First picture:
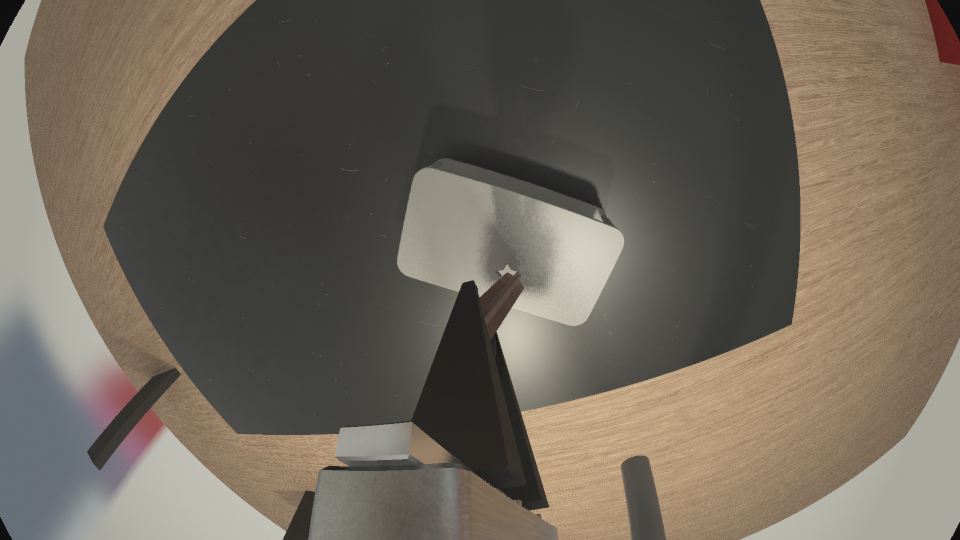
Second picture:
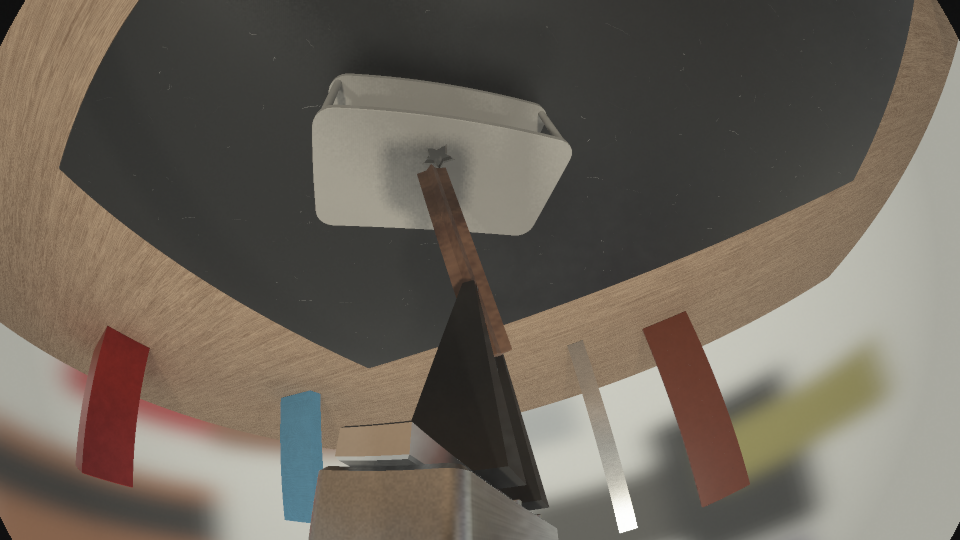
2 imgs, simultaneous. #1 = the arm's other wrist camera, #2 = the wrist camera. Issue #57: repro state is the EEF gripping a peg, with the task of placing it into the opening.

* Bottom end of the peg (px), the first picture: (513, 282)
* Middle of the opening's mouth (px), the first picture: (507, 275)
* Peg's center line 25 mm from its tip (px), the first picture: (505, 291)
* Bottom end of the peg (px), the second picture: (431, 173)
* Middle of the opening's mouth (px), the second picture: (437, 157)
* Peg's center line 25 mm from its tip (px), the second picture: (444, 212)
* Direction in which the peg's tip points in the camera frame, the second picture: [-0.32, -0.90, 0.30]
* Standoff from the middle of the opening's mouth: 12 mm
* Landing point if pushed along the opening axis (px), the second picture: (429, 160)
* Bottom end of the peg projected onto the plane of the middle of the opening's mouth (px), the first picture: (513, 274)

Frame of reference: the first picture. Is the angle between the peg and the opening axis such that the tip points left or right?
Right

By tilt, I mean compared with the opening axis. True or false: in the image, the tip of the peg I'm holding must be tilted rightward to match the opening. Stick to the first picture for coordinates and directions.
False

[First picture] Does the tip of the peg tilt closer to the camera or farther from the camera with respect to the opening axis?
Farther

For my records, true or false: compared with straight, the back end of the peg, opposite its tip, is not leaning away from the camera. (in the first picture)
True

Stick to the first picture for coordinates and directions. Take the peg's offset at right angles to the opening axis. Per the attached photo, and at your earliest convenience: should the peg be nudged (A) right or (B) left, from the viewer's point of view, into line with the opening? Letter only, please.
B

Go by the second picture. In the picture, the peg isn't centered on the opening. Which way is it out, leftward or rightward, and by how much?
Leftward, 5 mm

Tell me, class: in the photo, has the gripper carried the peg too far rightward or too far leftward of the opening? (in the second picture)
It has carried it too far leftward.
